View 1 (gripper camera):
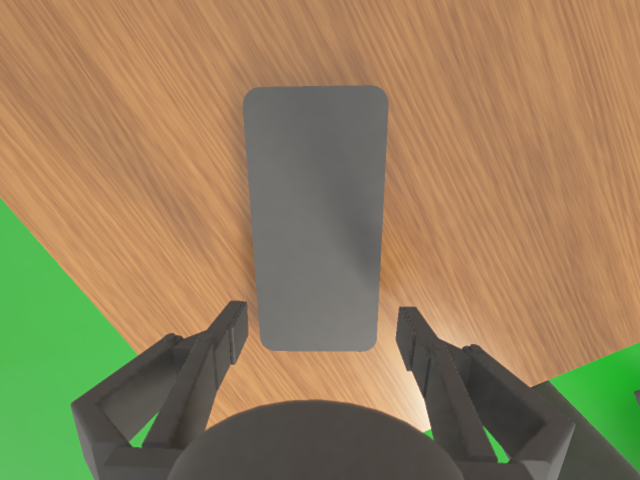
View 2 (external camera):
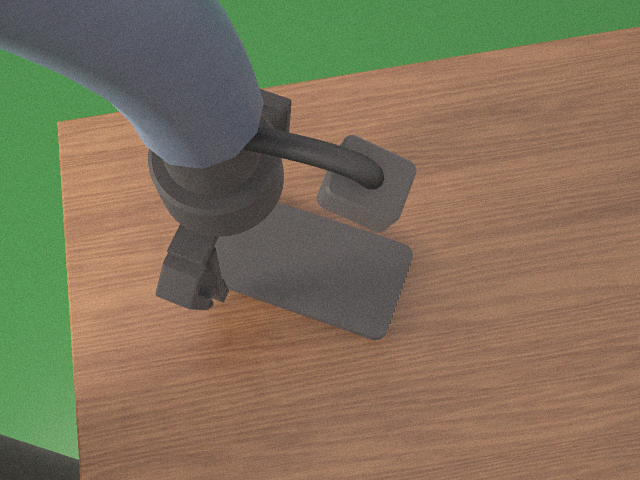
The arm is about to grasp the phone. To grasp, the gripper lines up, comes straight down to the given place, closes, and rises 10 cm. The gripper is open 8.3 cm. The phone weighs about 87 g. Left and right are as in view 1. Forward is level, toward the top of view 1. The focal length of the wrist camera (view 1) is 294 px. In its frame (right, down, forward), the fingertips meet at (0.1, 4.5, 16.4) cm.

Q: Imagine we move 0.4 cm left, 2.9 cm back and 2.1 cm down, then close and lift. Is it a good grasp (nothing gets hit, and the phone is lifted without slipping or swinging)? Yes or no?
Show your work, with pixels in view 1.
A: Open fingertips: (253, 340) and (379, 344)
Their height above the table: 0.7 cm
Way in: clear.
The fingers overlap it by 0.3 cm from their tips.
Width at the pads: 7.4 cm
Once gripped, the pads press on it head-on.
Weight: about 87 g
Center of mass: (317, 233), 7.1 cm horizontally from the middle of where it's gripped
The pads can hold that.
Answer: Yes

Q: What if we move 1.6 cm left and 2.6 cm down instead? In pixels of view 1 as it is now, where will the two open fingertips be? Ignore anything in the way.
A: (233, 296) and (361, 300)

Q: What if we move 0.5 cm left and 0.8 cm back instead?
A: (240, 330) and (386, 335)

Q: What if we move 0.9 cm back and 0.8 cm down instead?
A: (252, 324) and (392, 329)

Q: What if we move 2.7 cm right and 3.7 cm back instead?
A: (296, 373) and (437, 379)
